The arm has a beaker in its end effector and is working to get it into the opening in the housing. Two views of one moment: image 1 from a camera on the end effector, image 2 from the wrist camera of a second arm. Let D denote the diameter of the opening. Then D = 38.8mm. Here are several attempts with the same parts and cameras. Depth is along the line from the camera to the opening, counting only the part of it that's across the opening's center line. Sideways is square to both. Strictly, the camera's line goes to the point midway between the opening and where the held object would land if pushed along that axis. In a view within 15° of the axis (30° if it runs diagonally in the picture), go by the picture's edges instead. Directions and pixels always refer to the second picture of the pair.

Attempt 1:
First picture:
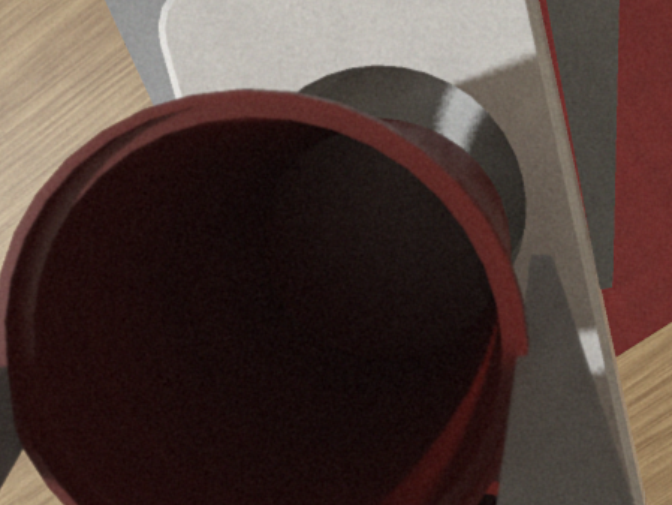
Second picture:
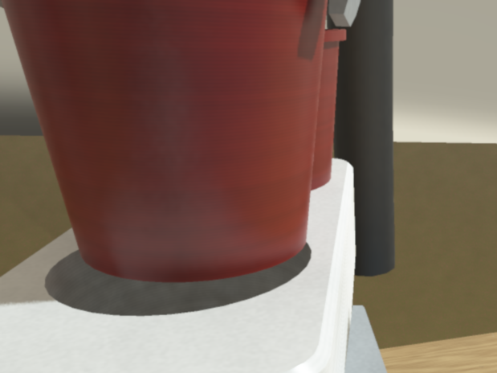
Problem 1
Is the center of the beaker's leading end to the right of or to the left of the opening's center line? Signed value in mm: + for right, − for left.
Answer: 2

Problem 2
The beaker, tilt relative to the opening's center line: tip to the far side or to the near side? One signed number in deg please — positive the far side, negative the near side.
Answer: 1

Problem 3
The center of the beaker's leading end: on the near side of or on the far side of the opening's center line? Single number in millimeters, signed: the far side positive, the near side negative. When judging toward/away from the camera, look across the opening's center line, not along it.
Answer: 4
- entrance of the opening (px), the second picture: (185, 259)
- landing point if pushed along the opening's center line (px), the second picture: (200, 248)

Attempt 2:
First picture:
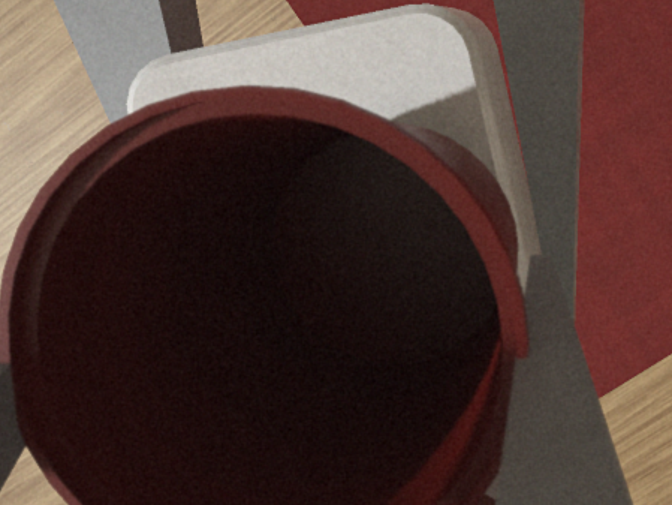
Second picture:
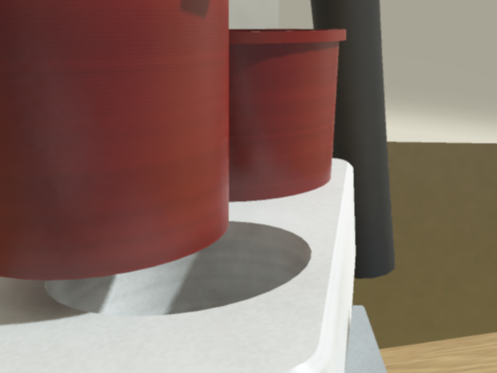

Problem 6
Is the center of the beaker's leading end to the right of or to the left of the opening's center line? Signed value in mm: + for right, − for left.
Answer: -10

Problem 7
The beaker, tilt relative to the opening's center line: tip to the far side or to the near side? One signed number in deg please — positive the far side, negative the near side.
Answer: 1
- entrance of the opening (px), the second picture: (185, 259)
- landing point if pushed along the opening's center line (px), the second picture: (114, 268)

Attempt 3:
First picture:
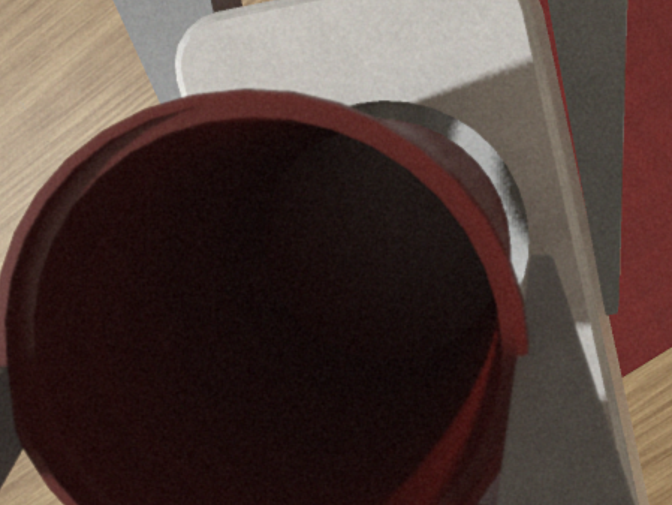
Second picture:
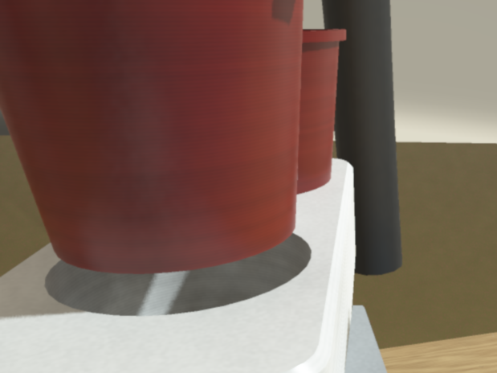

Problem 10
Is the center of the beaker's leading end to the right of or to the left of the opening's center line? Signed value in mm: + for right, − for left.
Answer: 0

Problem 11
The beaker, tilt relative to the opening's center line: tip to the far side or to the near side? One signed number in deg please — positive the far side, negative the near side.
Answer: 0

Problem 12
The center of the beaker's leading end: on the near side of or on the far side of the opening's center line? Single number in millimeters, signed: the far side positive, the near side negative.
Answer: 0
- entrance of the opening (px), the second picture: (185, 259)
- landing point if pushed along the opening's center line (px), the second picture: (185, 259)

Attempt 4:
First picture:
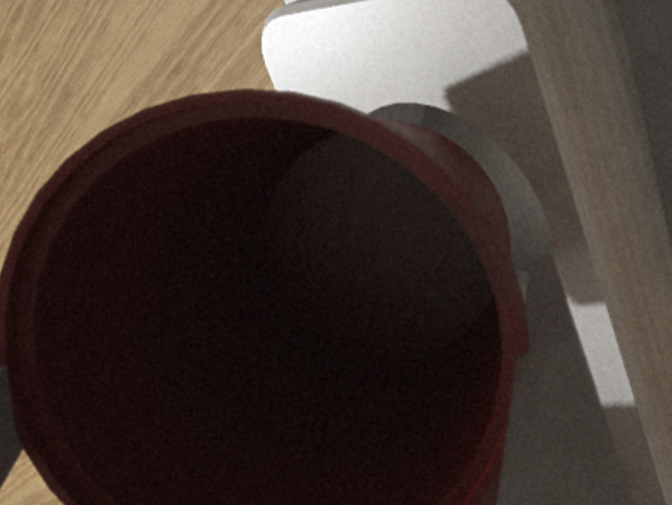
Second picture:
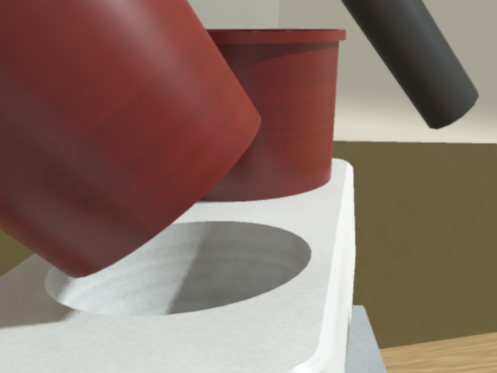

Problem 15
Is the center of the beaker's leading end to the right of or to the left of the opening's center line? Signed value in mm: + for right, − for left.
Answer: -1

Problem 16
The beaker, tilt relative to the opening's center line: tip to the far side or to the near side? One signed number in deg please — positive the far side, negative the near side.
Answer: 1

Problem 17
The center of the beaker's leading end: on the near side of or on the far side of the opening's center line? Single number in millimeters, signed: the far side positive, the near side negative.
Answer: -3
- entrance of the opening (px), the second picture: (185, 259)
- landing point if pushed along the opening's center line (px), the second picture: (176, 266)

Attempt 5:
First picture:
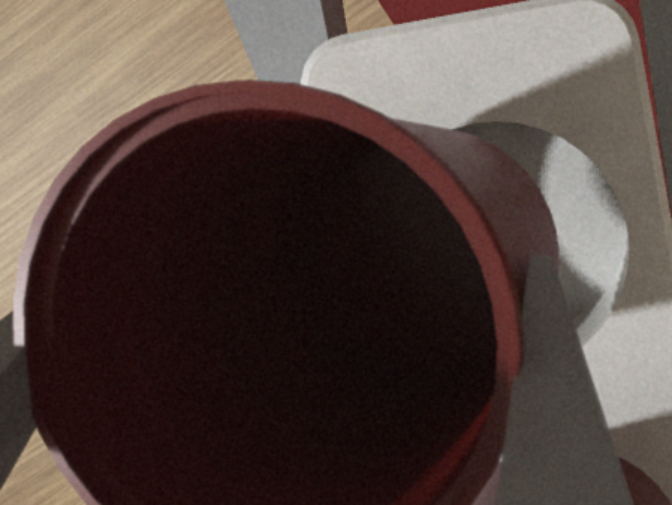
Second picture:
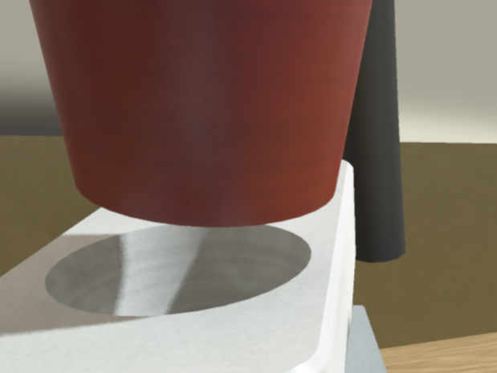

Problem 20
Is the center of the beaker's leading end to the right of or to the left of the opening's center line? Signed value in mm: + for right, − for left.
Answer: 5

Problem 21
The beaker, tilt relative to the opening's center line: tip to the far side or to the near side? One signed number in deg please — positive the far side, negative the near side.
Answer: 6

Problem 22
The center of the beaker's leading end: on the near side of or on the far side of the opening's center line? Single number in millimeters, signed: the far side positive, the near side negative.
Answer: -6
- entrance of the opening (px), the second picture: (185, 259)
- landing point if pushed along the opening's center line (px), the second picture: (224, 268)
